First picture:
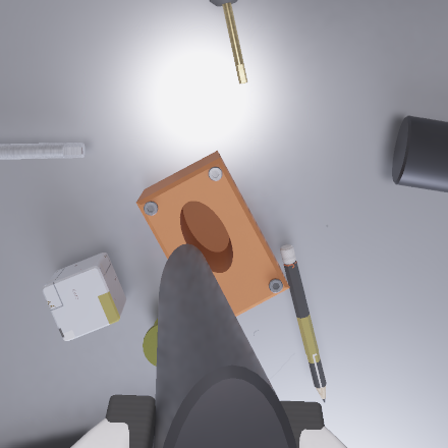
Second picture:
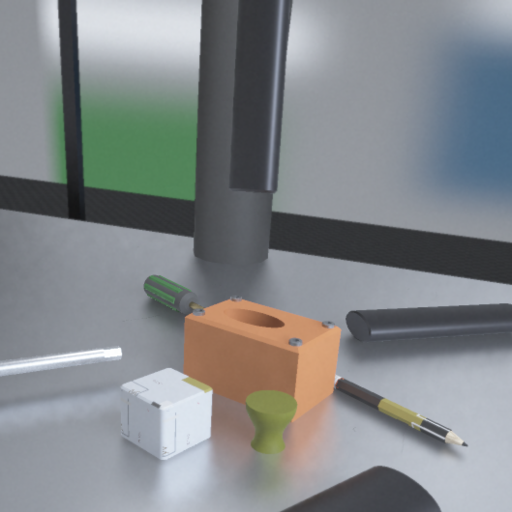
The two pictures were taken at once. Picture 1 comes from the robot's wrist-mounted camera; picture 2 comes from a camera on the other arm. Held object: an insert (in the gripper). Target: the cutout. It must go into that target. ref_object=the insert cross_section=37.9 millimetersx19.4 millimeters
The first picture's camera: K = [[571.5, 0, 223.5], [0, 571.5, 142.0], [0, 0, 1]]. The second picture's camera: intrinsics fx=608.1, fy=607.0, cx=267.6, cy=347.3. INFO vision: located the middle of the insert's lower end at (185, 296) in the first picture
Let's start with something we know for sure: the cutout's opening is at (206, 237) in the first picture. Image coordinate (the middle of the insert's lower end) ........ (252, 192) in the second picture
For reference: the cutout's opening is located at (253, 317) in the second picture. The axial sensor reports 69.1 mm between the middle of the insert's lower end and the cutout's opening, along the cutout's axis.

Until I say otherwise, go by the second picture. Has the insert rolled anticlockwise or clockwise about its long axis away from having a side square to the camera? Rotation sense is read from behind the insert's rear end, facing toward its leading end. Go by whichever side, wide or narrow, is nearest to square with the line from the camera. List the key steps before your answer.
Across its leading end, its midline runs from (236, 191) to (267, 193)
Square to the camera, that would run from (235, 190) to (269, 193)
So it's rolled about 26° anticlockwise
Final answer: anticlockwise

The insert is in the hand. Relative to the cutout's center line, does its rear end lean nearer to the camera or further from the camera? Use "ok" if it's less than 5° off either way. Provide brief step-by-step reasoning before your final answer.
If it were straight, the insert would be seen about 82° from end-on
It's seen about 91° from end-on
Its rear end leans 91 - 82 = 9° further from the camera, so its leading end points nearer to the camera
Final answer: further

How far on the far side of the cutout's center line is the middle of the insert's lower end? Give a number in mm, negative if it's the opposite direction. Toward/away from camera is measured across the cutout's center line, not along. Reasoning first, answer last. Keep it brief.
The second picture: leading end at (252, 192), cutout at (253, 317)
The first picture: leading end at (185, 296), cutout at (206, 237)
Let g be the gap along the axis, d the offset away from the second picture's camera, and s the offset to the right in the second picture
s ≈ -5.0 mm
In the second picture it looks 62.3 mm out along the axis: 0.94 g + 0.34 d = 62.3
In the first picture it looks 20.8 mm out along the axis: 0.24 g - 0.84 d + 0.49 s = 20.8
Solving: g = 69.1 mm, d = -7.9 mm
Final answer: -7.9

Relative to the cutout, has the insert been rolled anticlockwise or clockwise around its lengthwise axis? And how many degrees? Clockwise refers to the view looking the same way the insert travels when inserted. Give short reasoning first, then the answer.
Across its leading end, its midline runs from (236, 191) to (267, 193)
Matched to the cutout, that would run from (242, 191) to (261, 192)
So it's rolled about 30° clockwise
Final answer: clockwise, 30°
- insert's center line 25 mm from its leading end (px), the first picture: (188, 312)
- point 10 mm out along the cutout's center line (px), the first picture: (206, 242)
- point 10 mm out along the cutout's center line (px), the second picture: (254, 300)
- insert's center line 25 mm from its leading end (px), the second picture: (255, 139)
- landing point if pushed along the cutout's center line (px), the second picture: (244, 322)
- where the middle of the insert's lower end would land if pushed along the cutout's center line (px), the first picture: (189, 246)

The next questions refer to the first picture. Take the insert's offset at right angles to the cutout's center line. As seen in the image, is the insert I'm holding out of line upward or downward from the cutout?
downward

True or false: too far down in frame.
True

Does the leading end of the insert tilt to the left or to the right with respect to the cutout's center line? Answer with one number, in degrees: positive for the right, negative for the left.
-4
